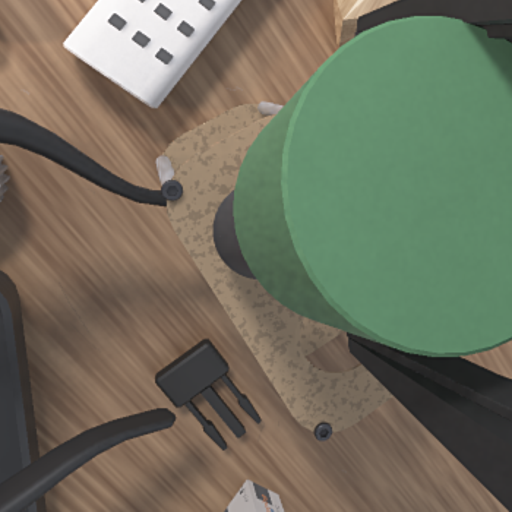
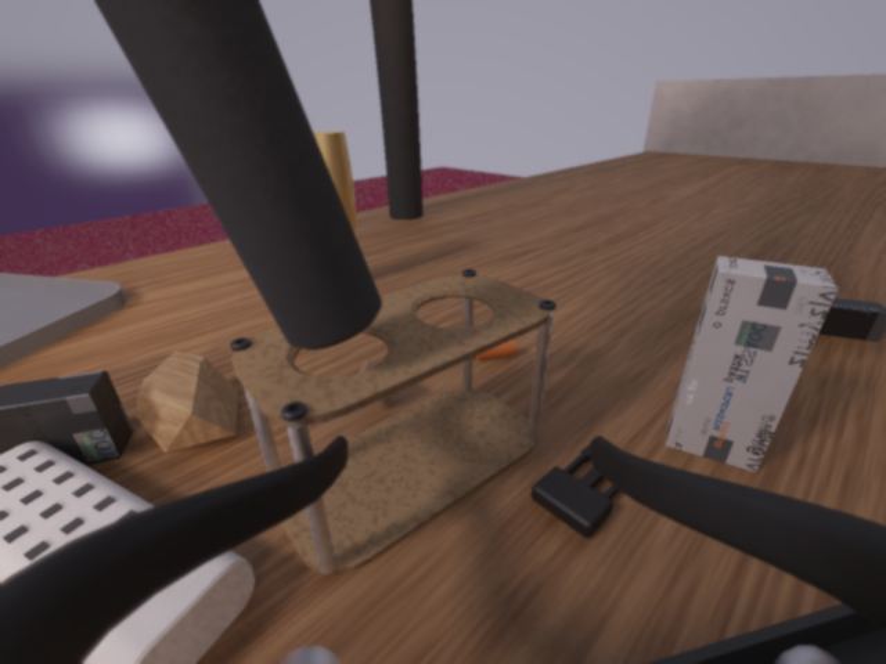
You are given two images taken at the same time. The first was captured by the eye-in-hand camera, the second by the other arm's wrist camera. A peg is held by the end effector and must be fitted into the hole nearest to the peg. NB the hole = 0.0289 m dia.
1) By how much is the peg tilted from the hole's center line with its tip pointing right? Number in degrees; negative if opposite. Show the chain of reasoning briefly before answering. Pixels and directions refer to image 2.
Tip at (337, 324)
50 mm back along its center line: (250, 143)
If it were straight, that would be at (309, 133)
The difference has a component of 61.3 px left
At about 4.54 px/mm, that's 61.3 / 4.54 = 13.5 mm
Its rear end leans asin(13.5 / 50) = 16° that way, so its tip points right
So: 16

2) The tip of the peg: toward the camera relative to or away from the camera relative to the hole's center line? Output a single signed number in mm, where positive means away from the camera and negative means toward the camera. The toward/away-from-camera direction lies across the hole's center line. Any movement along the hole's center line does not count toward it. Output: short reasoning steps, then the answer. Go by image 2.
Image 2: tip at (337, 324), hole at (341, 347)
Image 1: tip at (262, 229), hole at (277, 218)
Let g be the gap along the axis, d the offset away from image 2's camera, and s the offset to the right in image 2
s ≈ -0.2 mm
In image 2 it looks 6.9 mm out along the axis: 0.87 g + 0.49 d = 6.9
In image 1 it looks -5.2 mm across the axis (right is positive): 0.81 d - 0.59 s = -5.2
Solving: g = 11.6 mm, d = -6.6 mm
So: -6.6
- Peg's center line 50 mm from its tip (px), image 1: (301, 219)
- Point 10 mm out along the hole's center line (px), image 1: (283, 225)
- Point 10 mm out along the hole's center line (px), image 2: (337, 319)
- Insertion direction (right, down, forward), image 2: [0.01, 0.88, 0.48]
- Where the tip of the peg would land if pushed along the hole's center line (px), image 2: (342, 358)
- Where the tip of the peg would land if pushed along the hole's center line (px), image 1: (256, 221)
